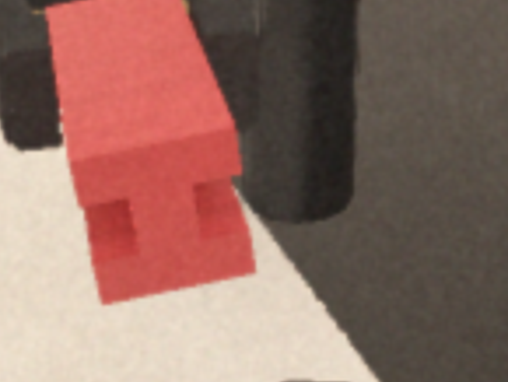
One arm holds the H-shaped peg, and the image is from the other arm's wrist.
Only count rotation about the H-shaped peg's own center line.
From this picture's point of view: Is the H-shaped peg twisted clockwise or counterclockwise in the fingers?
Counterclockwise
